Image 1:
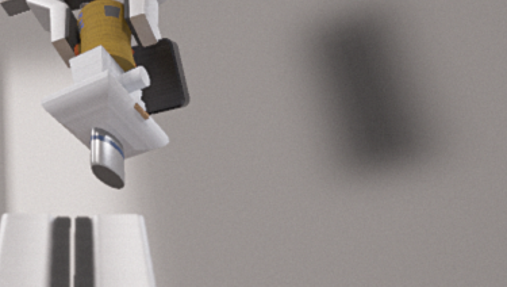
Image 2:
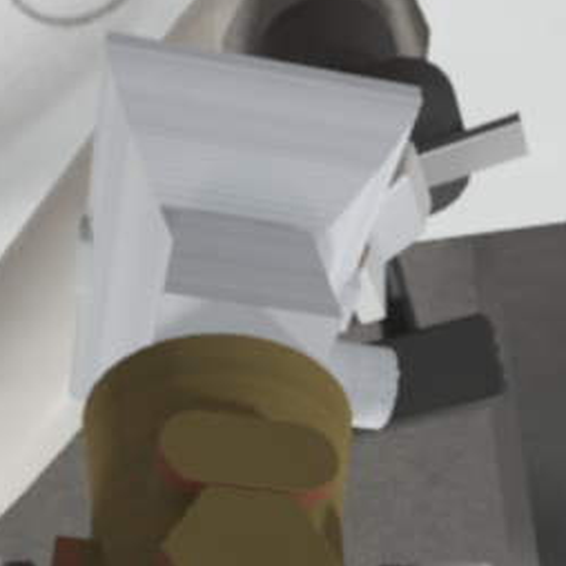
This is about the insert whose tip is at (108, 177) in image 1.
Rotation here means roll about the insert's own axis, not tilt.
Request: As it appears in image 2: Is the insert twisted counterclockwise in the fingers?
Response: no
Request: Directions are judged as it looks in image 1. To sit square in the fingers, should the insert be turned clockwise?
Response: yes
